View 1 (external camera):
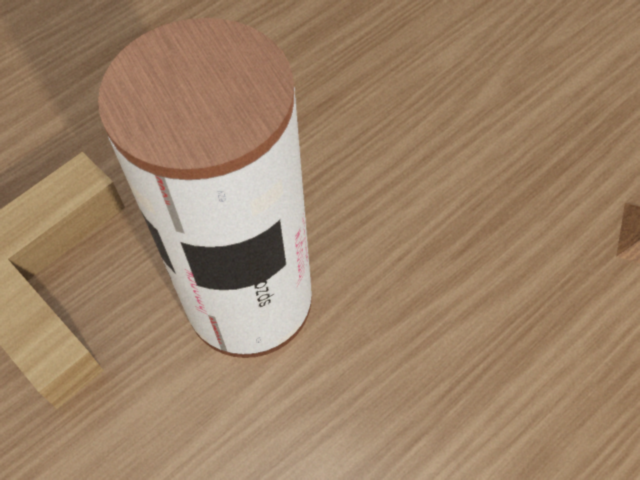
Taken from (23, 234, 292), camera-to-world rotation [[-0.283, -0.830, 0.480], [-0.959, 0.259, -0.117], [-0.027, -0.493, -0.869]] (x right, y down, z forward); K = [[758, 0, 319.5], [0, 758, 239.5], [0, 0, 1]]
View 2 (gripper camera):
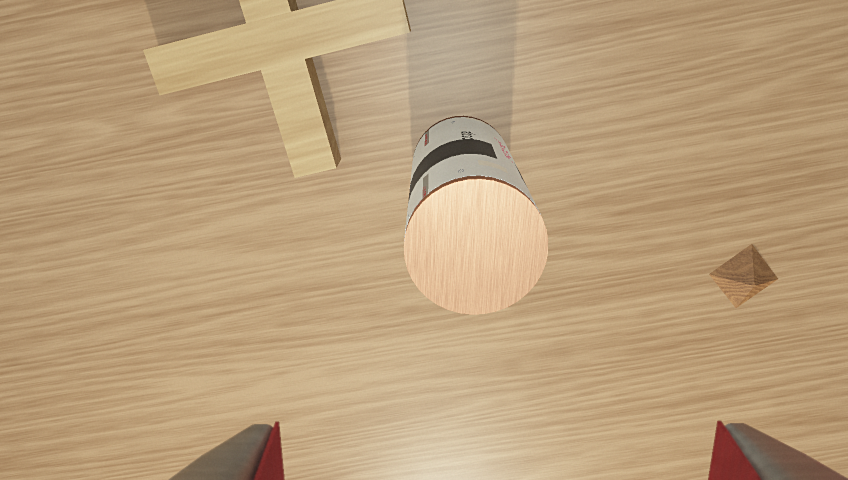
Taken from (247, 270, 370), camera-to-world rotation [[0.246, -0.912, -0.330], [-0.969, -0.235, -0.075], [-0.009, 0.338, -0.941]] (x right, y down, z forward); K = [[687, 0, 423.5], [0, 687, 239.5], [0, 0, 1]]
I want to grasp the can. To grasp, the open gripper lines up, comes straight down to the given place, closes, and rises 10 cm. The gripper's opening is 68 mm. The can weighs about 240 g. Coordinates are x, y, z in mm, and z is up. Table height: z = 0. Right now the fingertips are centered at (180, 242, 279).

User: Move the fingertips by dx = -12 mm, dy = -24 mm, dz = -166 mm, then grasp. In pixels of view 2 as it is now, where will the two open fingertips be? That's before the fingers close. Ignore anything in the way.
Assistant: (421, 232) and (593, 231)

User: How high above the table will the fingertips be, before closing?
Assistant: 113 mm

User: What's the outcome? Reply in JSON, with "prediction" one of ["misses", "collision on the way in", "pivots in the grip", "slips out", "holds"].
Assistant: {"prediction": "collision on the way in"}

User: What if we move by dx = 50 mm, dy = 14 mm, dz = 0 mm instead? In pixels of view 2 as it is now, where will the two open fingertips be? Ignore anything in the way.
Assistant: (249, 145) and (757, 142)

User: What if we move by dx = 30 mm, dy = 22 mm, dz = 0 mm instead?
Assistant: (171, 267) and (646, 264)
